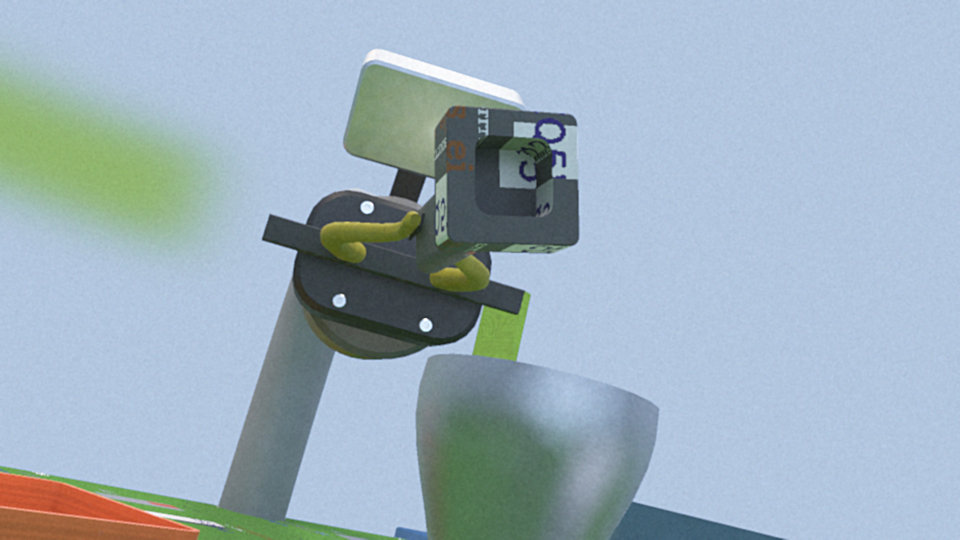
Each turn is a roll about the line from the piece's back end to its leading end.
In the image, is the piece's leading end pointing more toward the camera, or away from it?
Toward

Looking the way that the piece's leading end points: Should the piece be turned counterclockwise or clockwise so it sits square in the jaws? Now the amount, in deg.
16° counterclockwise

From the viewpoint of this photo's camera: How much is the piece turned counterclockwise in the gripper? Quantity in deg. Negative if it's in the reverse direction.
16
